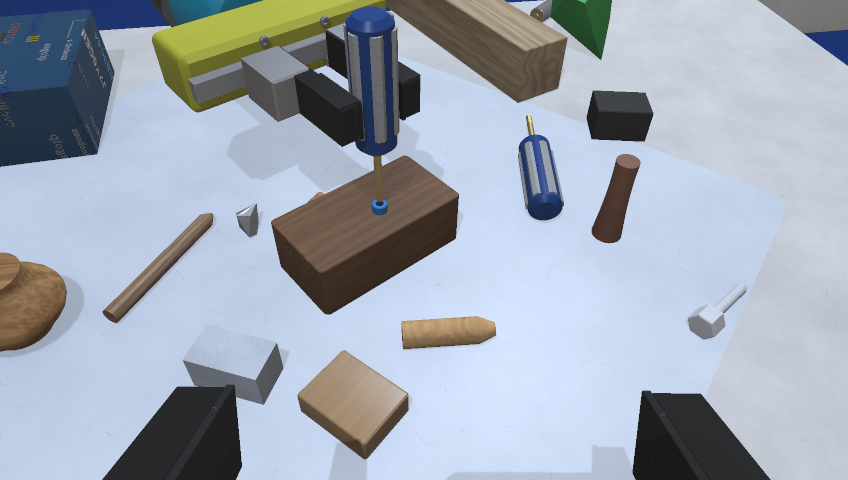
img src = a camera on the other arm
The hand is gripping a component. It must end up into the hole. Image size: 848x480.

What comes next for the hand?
It's lined up and straight, so slide it straight in.
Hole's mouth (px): (379, 203)
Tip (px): (379, 199)
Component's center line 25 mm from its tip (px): (377, 160)
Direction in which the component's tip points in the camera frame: [-0.01, 0.71, 0.70]
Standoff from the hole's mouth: 2.3 mm
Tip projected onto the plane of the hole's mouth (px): (379, 203)
